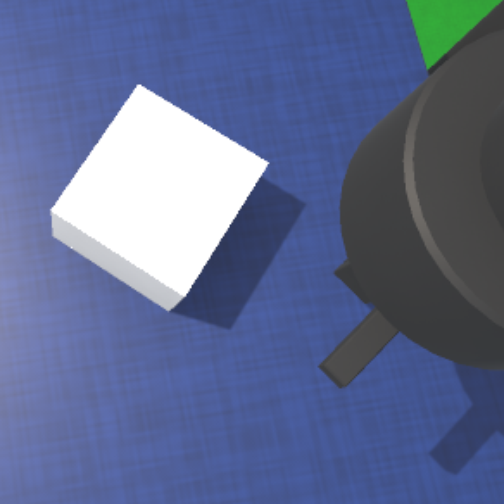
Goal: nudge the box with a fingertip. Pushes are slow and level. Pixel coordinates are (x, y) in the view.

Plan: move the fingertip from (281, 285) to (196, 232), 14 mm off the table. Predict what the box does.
It slides along with almost no turn.
